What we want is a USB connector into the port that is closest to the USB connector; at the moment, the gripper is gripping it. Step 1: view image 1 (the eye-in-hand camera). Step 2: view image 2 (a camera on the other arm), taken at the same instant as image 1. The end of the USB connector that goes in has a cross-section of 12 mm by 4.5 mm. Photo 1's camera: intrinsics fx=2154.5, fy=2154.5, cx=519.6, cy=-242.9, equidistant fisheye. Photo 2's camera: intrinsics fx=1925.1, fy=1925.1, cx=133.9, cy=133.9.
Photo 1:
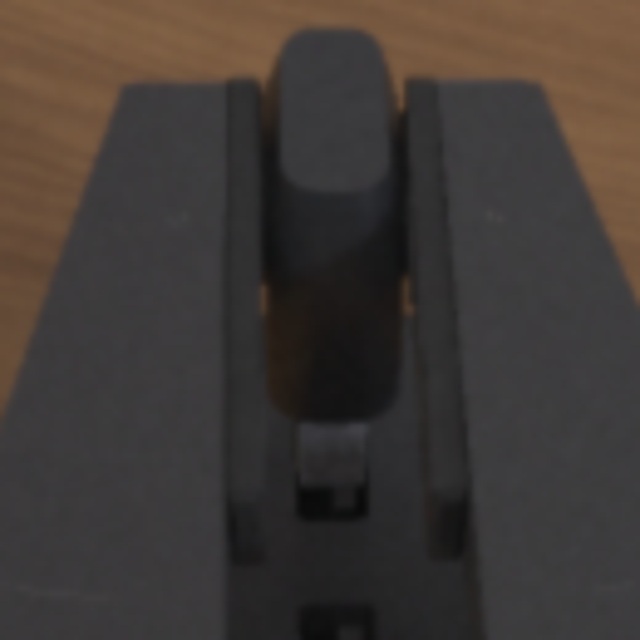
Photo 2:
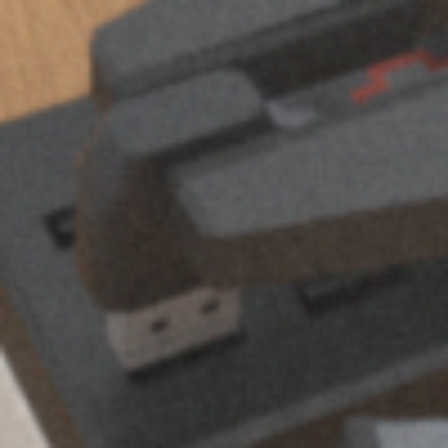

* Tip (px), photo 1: (329, 415)
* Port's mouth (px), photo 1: (330, 445)
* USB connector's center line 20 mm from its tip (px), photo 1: (331, 238)
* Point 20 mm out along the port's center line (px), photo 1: (334, 274)
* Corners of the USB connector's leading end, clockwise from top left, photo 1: (295, 347), (358, 346), (365, 485), (299, 486)
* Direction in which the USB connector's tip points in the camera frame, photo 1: [-0.07, 0.78, 0.62]
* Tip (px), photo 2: (172, 333)
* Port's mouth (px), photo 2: (181, 344)
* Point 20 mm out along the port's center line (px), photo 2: (187, 216)
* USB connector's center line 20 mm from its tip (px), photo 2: (179, 204)
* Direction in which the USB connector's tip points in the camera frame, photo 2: [-0.01, 0.66, 0.75]
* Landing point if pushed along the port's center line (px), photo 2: (172, 348)
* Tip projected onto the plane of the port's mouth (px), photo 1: (329, 434)

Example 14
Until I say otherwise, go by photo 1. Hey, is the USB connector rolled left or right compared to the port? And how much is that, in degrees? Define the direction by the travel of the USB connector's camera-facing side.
0 degrees

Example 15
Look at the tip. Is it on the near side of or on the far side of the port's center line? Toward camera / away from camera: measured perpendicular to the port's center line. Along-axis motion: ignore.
Far side

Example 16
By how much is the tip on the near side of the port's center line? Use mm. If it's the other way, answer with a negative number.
-1.0

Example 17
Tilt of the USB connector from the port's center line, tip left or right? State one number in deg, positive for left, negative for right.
0
